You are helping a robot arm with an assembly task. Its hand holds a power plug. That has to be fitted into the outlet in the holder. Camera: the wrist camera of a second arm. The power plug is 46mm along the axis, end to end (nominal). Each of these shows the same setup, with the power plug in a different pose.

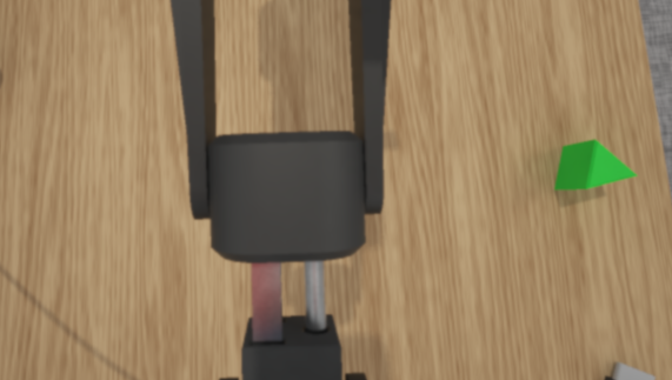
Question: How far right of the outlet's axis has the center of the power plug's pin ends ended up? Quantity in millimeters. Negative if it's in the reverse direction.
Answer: 0.0
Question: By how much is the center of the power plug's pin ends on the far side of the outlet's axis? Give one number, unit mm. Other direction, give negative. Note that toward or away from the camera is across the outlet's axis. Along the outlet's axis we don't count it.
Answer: 0.0
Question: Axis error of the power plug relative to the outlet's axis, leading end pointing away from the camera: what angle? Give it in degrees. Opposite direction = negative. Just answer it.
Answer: 0
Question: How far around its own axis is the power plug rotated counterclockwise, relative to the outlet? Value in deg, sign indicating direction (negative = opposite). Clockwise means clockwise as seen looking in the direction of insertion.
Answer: 0
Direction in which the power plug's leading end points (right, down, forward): [0.03, 1.00, -0.04]

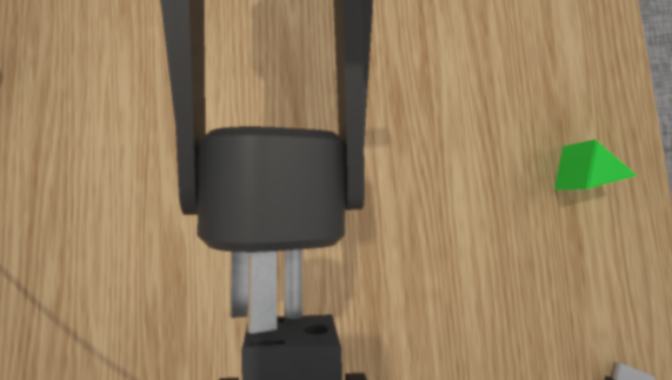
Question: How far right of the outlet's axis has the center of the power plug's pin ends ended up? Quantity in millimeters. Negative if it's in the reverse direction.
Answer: -4.5
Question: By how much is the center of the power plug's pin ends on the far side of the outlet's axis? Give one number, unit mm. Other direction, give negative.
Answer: 3.5
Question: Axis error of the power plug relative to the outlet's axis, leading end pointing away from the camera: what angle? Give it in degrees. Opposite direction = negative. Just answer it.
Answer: -4
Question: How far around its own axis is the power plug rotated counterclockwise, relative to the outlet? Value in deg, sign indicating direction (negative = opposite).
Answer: 26
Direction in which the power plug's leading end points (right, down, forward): [0.00, 0.99, -0.11]
